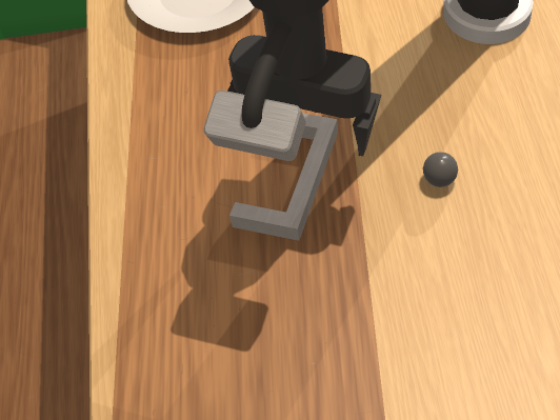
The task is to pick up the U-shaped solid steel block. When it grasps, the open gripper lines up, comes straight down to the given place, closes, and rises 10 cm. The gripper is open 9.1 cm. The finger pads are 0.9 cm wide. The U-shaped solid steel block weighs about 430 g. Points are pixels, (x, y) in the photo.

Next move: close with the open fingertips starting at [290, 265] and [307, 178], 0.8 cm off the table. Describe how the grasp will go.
A finger hits the U-shaped solid steel block on the way in.
